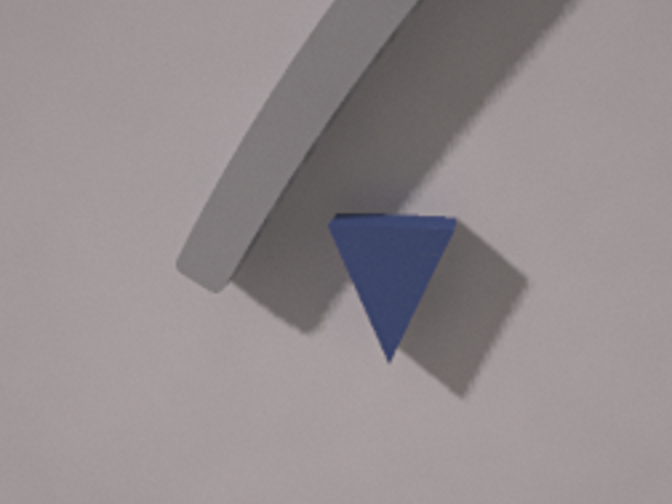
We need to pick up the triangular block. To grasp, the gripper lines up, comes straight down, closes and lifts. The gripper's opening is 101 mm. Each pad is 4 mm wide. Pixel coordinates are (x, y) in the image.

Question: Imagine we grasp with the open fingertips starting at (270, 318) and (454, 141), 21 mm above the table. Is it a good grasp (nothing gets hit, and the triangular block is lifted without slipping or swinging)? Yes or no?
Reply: No
